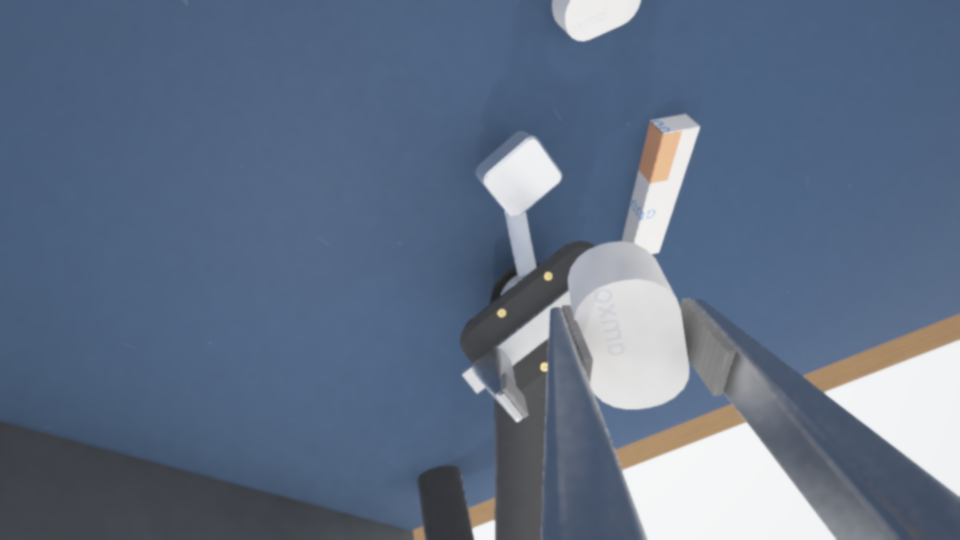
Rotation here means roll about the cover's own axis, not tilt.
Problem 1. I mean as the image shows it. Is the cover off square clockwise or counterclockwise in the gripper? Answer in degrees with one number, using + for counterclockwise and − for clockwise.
17
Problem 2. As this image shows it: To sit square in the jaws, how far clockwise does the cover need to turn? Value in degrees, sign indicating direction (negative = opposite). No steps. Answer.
17
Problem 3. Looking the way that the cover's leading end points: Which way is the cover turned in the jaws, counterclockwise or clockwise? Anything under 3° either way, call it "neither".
Counterclockwise
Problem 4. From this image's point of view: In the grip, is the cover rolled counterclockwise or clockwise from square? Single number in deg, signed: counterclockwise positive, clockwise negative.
17
